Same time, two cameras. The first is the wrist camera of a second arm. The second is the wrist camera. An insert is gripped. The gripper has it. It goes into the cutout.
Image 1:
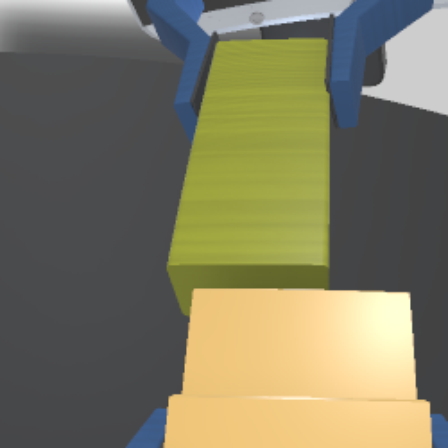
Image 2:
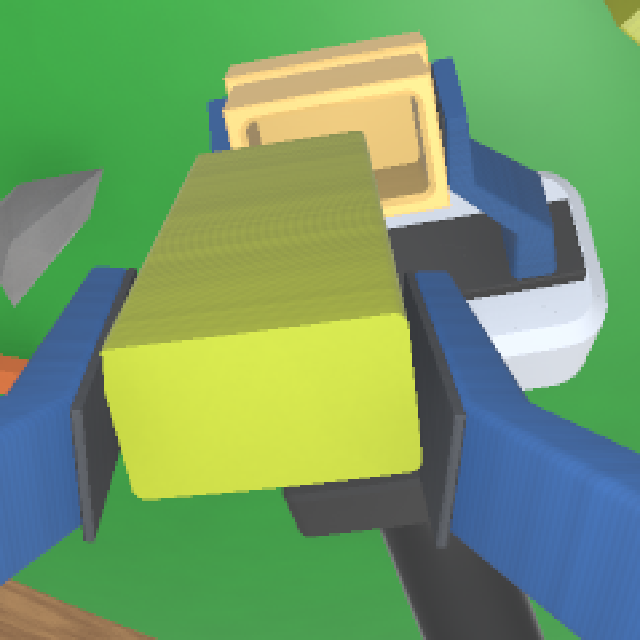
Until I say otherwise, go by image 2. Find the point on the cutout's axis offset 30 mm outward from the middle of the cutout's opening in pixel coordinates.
(342, 228)
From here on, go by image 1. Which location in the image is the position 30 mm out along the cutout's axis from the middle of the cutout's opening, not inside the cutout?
(303, 191)
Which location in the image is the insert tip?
(250, 292)
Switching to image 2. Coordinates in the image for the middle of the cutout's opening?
(339, 159)
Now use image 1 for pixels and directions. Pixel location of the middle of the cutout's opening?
(300, 323)
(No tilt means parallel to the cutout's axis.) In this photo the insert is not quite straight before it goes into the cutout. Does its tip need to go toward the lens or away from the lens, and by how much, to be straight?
Away from the lens, 3°
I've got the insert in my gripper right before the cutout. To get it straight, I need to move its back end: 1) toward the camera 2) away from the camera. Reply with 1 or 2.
1
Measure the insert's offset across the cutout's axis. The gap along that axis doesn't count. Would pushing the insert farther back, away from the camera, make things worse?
No
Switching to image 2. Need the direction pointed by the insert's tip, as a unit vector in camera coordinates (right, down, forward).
[0.08, -0.34, 0.94]
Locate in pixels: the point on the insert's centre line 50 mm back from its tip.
(272, 324)
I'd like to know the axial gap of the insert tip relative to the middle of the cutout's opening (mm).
4.9 mm
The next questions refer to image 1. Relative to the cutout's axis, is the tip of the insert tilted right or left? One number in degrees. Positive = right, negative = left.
-1
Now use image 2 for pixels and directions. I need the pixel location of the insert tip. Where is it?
(286, 190)
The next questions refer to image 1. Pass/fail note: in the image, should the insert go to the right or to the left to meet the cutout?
To the right
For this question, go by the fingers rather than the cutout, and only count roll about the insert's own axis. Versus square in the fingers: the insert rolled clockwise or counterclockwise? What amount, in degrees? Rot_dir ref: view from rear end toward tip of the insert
counterclockwise, 10 degrees
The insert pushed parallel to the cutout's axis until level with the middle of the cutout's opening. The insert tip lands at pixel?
(248, 316)
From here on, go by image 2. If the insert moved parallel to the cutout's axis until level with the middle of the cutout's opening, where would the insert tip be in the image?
(288, 180)
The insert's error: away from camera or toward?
Away from the camera.
